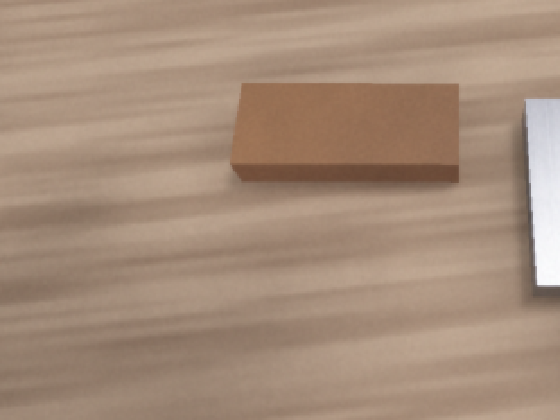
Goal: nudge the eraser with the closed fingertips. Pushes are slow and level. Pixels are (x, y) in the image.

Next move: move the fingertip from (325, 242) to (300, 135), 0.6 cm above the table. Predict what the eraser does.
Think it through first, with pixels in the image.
In the image, it goes mostly up.
The center of mass is at (350, 132).
The push's line passes left of the center of mass.
Pushing up, left of the center of mass, turns it clockwise.
Answer: It slides, and turns clockwise by about 25° (seen from above).
